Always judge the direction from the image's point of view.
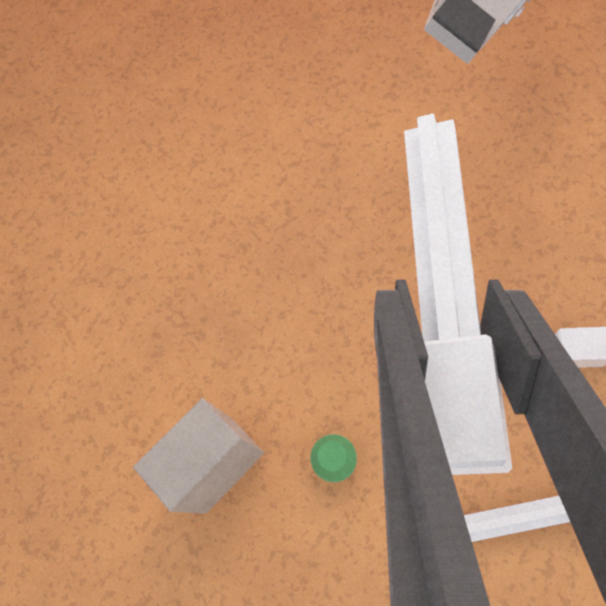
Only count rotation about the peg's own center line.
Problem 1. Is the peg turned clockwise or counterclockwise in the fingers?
Counterclockwise
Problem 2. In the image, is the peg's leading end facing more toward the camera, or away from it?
Away
